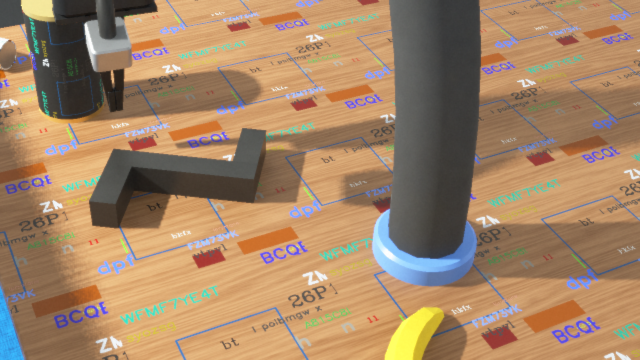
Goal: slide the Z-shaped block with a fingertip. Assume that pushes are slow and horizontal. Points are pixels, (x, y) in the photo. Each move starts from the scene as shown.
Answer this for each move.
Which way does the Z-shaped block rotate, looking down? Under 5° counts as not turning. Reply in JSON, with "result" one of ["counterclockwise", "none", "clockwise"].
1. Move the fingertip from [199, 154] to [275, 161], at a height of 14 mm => {"result": "clockwise"}
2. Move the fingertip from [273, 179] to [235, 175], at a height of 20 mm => {"result": "none"}
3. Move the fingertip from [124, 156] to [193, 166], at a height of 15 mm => {"result": "none"}
